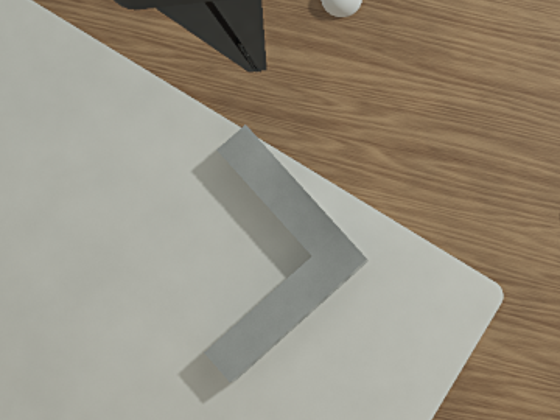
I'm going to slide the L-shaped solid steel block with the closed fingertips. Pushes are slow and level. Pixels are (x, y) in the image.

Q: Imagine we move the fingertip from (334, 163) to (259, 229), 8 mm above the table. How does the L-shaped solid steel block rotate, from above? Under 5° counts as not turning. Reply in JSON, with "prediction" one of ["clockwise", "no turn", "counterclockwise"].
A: {"prediction": "counterclockwise"}
